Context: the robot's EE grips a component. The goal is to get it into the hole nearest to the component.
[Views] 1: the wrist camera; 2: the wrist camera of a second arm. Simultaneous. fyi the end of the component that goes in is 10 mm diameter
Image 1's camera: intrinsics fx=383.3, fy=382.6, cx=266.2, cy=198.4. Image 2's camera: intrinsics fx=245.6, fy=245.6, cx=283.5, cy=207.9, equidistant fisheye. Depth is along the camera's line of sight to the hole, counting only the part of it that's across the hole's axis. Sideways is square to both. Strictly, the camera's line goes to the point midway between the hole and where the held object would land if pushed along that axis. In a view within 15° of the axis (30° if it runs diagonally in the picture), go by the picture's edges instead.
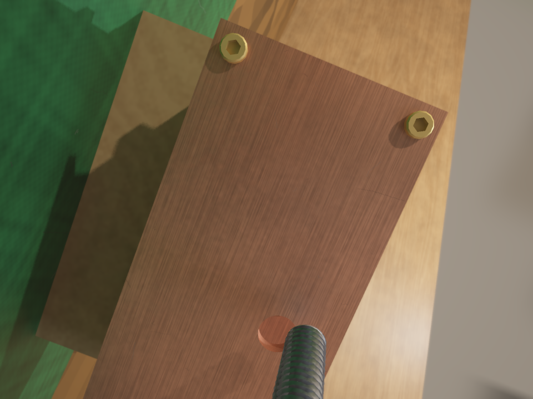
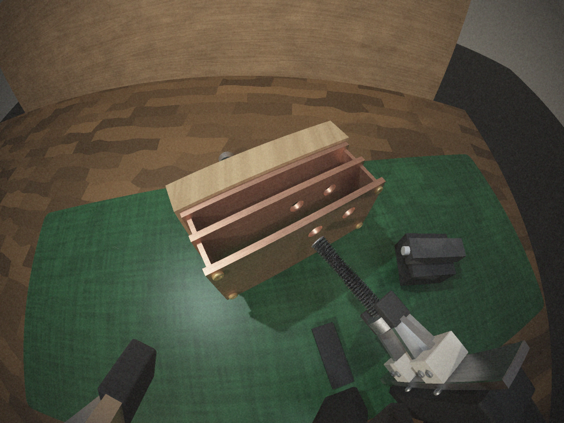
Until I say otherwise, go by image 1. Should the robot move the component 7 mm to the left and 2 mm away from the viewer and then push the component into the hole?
Not yet. Swing the component's rear end 10° to the right and 5° toward the viewer, pivoting on its leading end. Then make that move, and guide it straight in.
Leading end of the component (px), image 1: (305, 341)
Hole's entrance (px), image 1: (277, 334)
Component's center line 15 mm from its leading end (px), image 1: (299, 384)
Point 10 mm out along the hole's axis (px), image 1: (277, 354)
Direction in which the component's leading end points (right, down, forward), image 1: [0.18, -0.23, 0.96]
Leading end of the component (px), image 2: (317, 240)
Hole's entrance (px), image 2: (315, 231)
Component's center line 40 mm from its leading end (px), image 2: (363, 293)
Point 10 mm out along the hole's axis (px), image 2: (324, 244)
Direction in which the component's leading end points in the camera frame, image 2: [-0.62, -0.71, 0.32]
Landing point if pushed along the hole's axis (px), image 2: (310, 230)
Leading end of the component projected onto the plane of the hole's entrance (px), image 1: (303, 326)
